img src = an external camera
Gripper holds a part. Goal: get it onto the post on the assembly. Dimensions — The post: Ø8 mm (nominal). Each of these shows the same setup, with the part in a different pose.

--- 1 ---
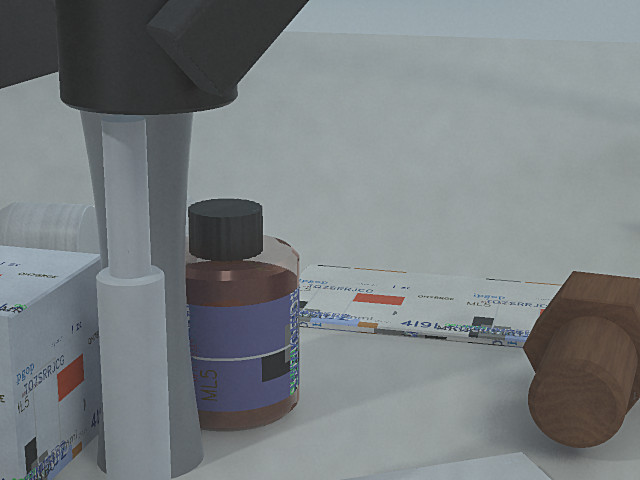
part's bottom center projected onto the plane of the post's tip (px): (150, 116)

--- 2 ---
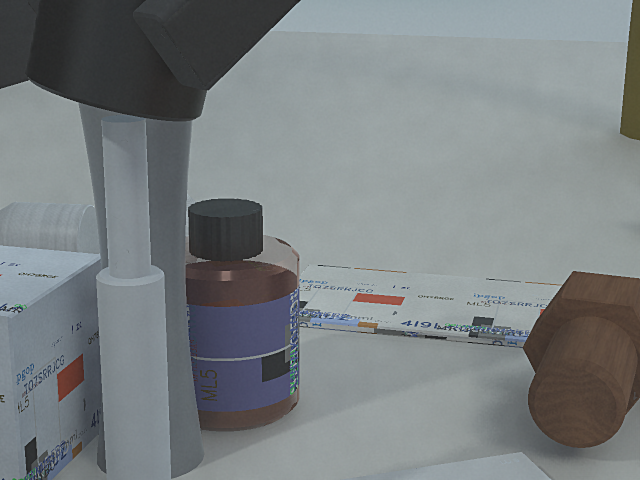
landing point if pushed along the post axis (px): (115, 118)
